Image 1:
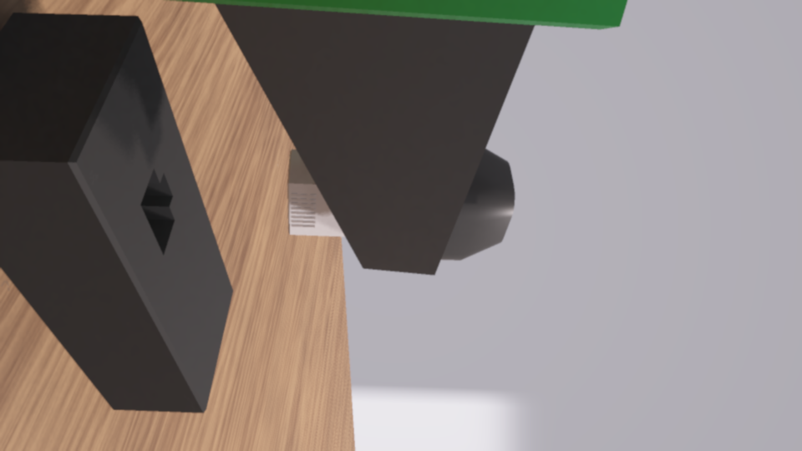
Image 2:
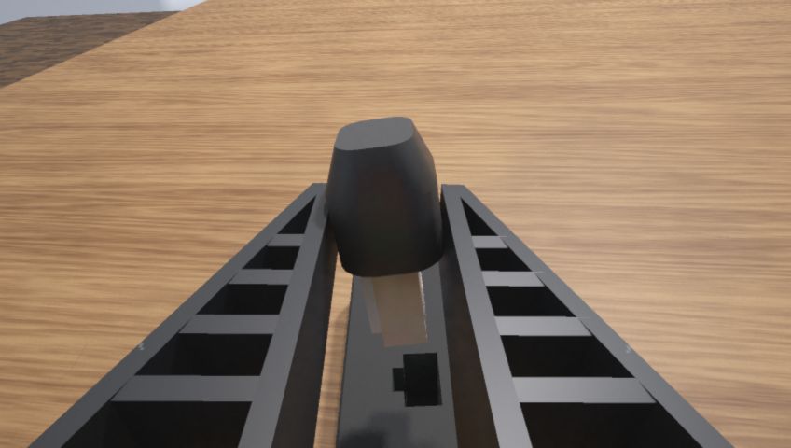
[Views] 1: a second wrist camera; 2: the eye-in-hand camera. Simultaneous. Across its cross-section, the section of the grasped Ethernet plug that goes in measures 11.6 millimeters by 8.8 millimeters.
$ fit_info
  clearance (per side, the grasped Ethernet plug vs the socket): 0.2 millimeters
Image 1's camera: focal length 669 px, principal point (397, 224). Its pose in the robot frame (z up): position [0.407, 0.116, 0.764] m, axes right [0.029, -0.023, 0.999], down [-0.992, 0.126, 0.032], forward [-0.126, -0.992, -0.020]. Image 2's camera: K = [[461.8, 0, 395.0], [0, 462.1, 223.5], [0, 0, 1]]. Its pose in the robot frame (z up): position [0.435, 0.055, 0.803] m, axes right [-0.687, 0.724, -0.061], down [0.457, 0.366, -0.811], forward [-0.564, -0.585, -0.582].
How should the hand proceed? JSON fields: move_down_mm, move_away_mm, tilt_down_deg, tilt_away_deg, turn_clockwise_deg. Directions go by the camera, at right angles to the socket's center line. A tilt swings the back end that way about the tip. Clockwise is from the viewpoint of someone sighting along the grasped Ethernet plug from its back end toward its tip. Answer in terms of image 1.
{"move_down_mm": 3.6, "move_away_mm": 0.8, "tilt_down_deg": -1, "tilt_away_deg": -8, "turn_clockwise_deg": 0}
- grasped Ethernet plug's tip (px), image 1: (289, 192)
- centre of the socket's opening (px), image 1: (158, 212)
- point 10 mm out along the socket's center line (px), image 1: (225, 215)
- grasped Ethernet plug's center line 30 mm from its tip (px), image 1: (487, 201)
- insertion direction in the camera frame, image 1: [-1.00, -0.03, 0.02]
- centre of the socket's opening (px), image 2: (421, 378)
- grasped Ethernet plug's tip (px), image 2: (405, 320)
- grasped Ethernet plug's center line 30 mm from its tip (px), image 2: (377, 149)
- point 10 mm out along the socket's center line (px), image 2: (420, 344)
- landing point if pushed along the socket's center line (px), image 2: (410, 392)
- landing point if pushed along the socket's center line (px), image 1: (157, 188)
